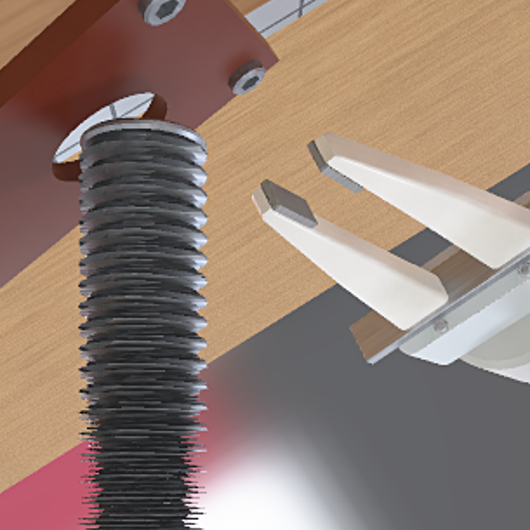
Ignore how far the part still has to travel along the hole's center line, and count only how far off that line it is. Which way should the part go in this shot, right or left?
It should go left.

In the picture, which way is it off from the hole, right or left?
right

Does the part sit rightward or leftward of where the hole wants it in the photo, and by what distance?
Rightward, 4 mm

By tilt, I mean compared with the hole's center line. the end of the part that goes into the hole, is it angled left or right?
right

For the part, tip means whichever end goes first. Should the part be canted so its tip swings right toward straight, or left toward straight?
Left

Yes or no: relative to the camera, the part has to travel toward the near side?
No

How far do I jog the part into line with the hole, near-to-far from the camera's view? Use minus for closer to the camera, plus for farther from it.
+4 mm

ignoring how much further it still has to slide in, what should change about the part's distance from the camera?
make it farther
